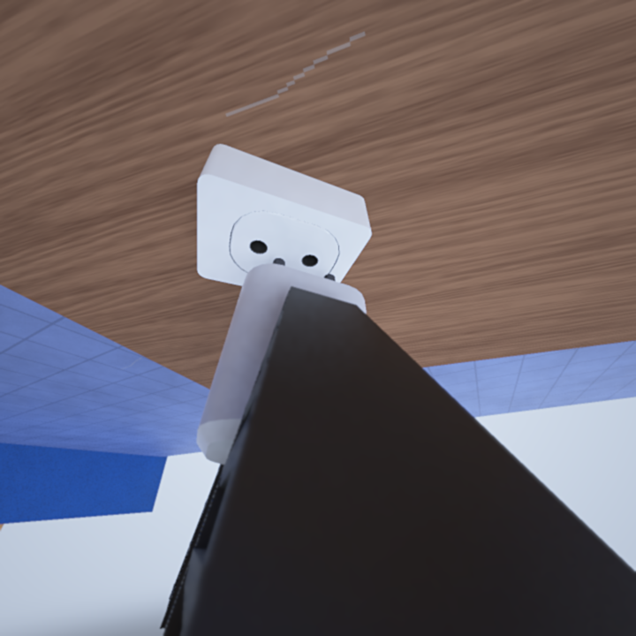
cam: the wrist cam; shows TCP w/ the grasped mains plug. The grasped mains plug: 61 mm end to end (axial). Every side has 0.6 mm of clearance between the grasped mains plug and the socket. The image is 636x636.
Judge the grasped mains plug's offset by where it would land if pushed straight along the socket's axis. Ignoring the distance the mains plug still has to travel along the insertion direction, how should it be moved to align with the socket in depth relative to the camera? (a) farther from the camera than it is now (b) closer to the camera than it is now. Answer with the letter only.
b
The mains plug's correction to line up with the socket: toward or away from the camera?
Toward
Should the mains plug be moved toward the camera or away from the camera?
toward the camera
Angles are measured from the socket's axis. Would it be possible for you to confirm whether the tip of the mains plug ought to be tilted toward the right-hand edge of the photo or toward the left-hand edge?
It ought to be tilted toward the left-hand edge.
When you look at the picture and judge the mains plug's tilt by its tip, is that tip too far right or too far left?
The tip is too far right.
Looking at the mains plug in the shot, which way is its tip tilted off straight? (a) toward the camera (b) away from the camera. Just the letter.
b
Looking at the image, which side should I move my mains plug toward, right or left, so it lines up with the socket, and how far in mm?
Left, 7.4 mm
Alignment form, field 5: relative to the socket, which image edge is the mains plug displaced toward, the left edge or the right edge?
Right edge
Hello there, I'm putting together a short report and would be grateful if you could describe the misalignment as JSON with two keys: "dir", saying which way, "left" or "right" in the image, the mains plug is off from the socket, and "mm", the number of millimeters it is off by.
{"dir": "right", "mm": 7.4}
